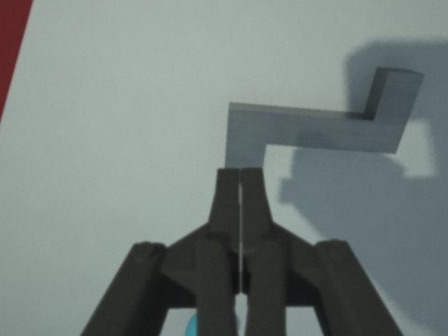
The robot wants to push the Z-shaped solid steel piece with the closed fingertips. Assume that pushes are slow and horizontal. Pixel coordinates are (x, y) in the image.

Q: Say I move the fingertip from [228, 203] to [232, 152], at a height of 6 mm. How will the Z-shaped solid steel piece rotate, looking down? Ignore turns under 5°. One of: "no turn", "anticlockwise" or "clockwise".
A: clockwise
